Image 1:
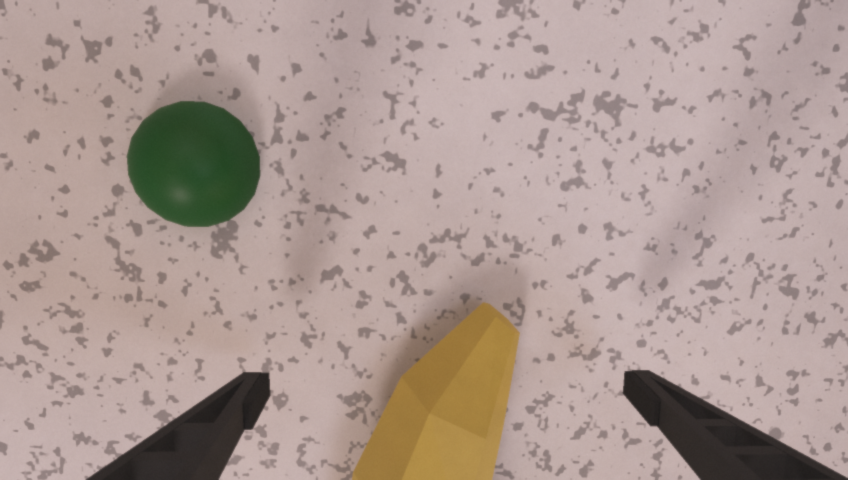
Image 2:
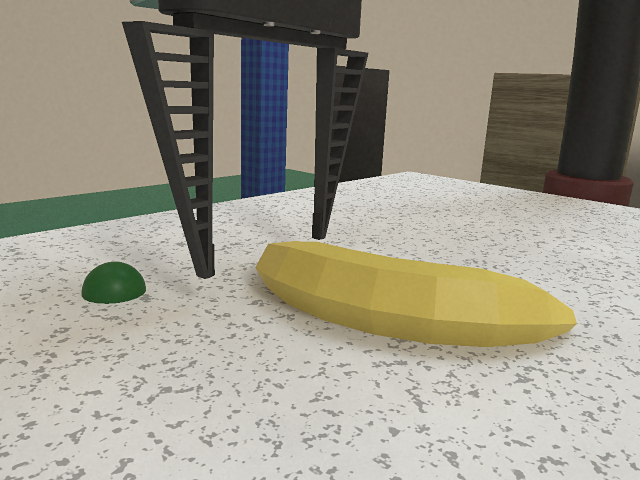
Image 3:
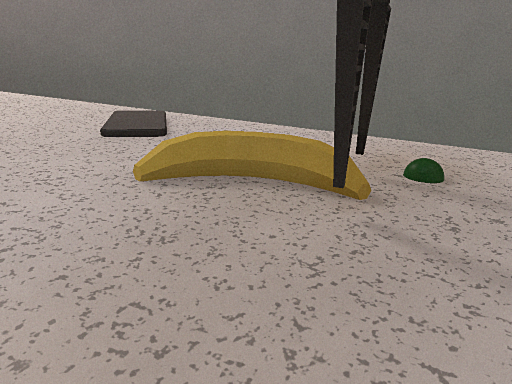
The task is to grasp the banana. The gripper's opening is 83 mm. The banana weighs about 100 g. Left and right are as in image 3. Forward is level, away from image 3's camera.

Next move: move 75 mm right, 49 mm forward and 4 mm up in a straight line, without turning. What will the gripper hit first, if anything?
Nothing
